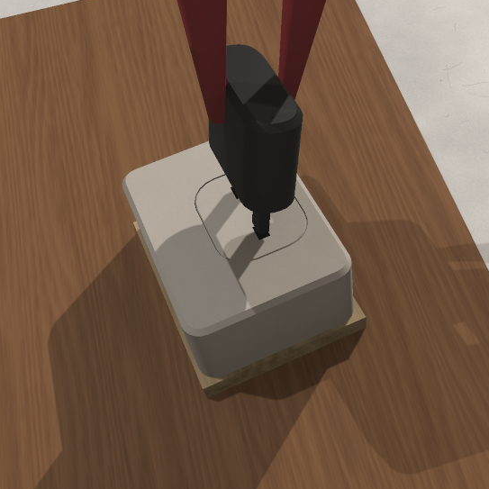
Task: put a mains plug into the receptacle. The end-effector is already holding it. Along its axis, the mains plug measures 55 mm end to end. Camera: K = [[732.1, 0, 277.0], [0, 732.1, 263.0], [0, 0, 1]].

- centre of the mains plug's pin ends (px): (248, 207)
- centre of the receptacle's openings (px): (249, 210)
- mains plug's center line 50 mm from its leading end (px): (253, 95)
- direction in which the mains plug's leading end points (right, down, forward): [-0.06, 0.65, 0.76]
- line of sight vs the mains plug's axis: 44.8°
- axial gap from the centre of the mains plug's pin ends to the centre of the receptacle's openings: 1.9 mm
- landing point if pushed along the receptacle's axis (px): (249, 210)
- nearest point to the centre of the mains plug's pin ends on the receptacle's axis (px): (249, 207)
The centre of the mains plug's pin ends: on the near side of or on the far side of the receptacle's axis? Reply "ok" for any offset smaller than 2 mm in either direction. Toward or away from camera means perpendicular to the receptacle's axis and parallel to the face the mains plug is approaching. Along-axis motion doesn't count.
ok
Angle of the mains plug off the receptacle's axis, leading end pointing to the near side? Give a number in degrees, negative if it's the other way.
2.5
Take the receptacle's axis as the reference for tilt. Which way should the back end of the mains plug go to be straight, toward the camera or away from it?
Toward the camera, by 2.5°.
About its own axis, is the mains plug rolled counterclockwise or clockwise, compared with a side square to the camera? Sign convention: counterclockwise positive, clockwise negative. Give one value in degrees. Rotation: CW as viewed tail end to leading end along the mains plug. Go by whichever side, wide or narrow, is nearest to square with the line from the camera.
23.7
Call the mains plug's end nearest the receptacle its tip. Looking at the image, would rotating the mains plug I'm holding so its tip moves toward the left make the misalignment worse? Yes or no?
Yes
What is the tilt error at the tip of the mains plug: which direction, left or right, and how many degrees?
Left, 10.2°
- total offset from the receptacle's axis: 0.2 mm
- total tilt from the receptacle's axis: 10.5°
